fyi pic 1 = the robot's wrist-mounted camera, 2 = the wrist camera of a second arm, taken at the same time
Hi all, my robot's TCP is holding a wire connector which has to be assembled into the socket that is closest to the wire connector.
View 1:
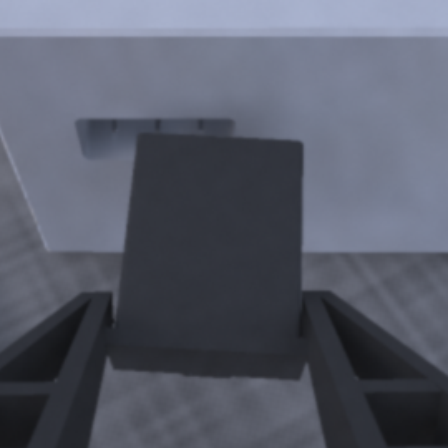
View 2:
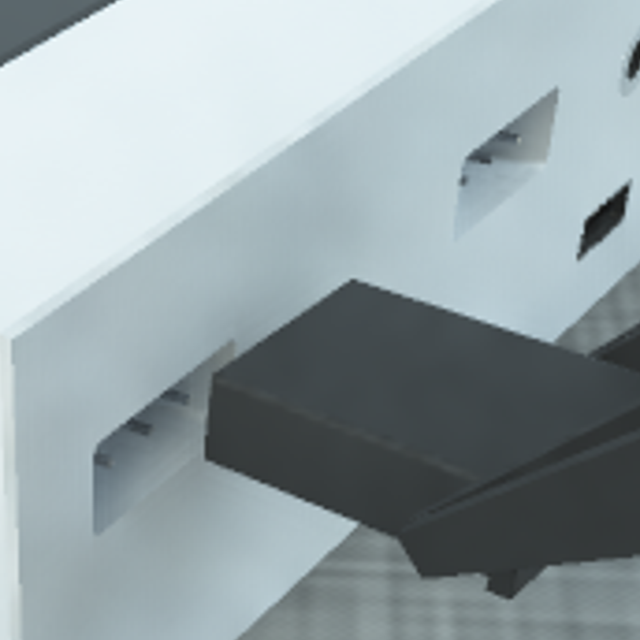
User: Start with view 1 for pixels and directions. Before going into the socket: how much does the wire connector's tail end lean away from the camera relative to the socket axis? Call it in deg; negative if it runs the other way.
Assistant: 2
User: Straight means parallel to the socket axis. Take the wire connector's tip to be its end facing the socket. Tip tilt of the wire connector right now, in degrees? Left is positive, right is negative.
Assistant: -3°
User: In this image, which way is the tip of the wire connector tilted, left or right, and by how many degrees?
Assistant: Right, 3 degrees
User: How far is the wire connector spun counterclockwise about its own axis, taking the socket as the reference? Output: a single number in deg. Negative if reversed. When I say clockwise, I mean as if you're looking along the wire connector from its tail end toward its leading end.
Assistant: -1
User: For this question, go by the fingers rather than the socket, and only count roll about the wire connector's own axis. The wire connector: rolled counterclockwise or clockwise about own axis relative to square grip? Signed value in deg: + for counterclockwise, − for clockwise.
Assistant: 0
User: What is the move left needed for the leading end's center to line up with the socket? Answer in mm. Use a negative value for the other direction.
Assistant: 8
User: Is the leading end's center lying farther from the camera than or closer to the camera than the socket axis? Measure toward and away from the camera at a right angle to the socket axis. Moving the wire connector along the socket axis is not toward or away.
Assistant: Closer
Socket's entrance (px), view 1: (157, 140)
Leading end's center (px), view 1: (219, 154)
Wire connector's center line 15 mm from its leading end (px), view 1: (213, 257)
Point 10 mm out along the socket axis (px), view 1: (154, 200)
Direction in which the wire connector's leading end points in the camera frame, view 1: [0.06, -0.92, 0.40]
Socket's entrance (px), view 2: (165, 436)
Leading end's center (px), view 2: (278, 367)
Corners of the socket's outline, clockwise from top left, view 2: (93, 447), (236, 335), (231, 426), (93, 540)
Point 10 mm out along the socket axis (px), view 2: (268, 469)
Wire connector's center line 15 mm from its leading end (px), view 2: (436, 425)
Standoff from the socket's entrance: 5 mm
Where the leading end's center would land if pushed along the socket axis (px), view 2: (222, 351)
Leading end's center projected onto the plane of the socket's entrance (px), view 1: (219, 121)
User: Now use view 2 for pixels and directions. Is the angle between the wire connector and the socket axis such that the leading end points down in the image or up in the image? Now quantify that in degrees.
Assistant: 4° up
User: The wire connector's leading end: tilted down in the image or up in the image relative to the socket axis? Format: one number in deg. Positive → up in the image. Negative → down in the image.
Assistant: 4
